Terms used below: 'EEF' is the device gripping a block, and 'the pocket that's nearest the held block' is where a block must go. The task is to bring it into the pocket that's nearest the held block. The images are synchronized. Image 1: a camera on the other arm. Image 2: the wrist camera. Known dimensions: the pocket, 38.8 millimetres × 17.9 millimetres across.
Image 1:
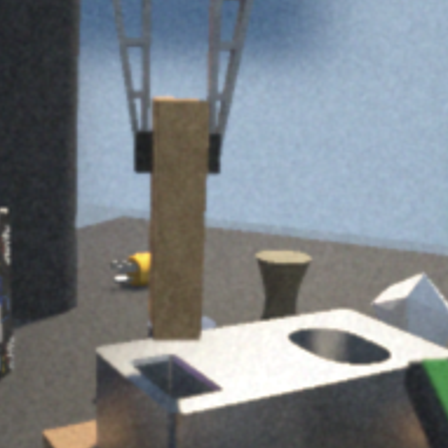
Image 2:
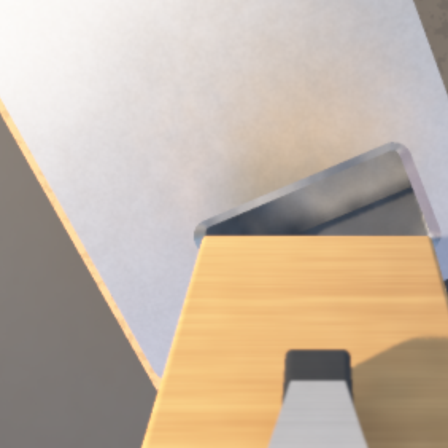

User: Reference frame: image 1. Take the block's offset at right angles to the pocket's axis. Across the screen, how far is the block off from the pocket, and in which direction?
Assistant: 1.1 mm to the left
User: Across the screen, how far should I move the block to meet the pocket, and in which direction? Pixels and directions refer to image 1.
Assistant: 1.1 mm to the right
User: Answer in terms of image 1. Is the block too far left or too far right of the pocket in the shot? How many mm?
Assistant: Left, 1.1 mm
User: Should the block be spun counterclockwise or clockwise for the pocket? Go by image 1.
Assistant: Counterclockwise
